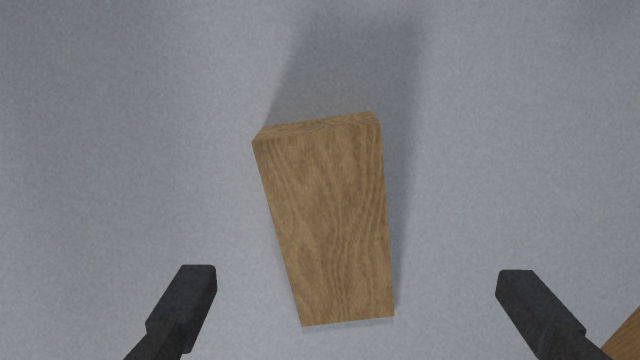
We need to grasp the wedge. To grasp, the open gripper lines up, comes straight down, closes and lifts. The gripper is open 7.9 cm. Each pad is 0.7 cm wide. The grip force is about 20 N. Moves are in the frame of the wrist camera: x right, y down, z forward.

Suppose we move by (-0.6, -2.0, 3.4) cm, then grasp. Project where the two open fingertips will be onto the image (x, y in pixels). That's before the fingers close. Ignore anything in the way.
(225, 201) and (439, 204)

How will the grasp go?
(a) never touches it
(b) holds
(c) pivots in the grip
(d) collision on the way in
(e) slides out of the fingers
b
